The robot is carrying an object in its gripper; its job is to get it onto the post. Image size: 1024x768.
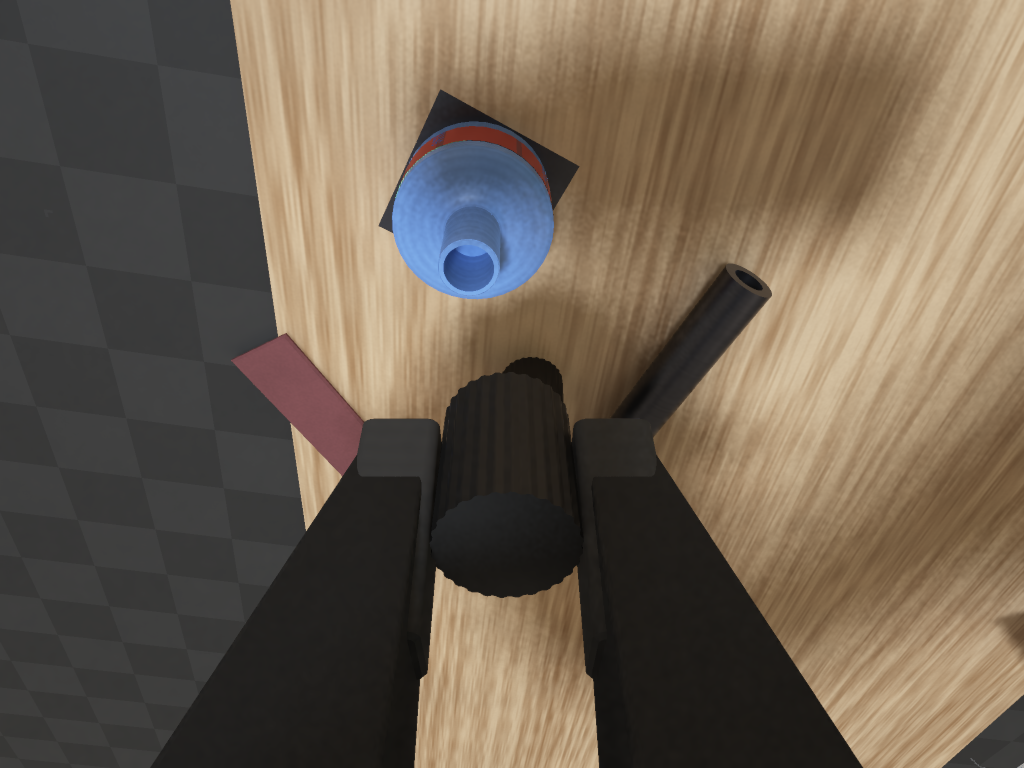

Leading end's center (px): [506, 423]
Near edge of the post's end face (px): [469, 239]
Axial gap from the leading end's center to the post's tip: 36.1 mm
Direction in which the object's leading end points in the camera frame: [0.00, -0.56, 0.83]
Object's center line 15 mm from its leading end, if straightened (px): [506, 506]

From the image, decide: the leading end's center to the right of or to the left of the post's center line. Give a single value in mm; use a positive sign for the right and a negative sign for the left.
6.7

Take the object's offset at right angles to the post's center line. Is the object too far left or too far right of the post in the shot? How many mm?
Right, 6.7 mm
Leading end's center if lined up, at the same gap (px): [455, 392]
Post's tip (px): [468, 268]
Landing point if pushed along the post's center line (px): [506, 294]
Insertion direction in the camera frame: [0.00, -0.56, 0.83]
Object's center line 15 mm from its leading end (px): [506, 506]

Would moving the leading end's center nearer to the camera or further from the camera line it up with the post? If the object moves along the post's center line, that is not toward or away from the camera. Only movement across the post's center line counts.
Nearer

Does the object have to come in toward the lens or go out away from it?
in
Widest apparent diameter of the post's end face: 62 px
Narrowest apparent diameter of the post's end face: 56 px
